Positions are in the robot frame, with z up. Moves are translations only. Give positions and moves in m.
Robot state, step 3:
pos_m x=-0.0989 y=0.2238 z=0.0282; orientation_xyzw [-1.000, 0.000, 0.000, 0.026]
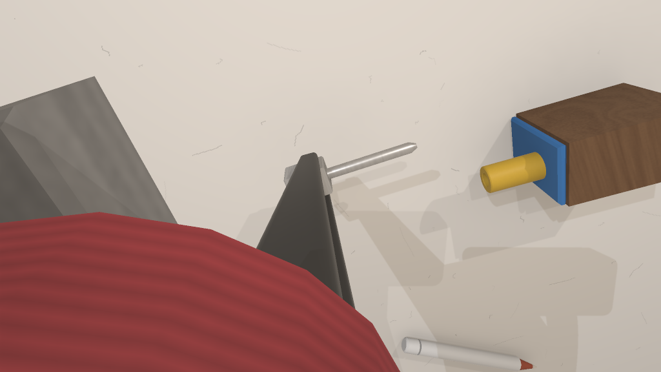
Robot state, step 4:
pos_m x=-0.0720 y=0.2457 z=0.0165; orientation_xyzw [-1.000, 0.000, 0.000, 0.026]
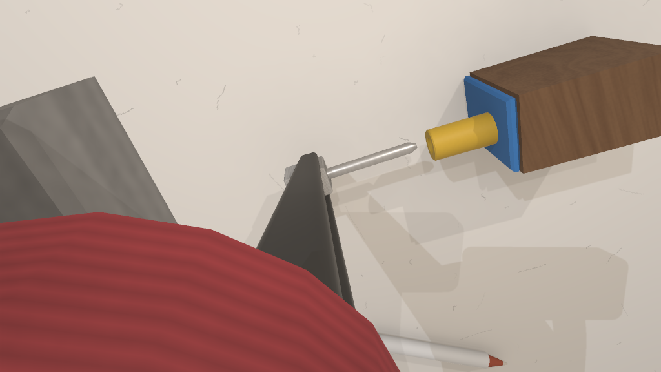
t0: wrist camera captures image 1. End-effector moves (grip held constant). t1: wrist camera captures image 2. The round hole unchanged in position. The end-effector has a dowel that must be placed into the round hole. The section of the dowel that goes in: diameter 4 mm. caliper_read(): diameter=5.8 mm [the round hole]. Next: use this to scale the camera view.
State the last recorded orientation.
[-1.000, 0.000, 0.000, 0.026]
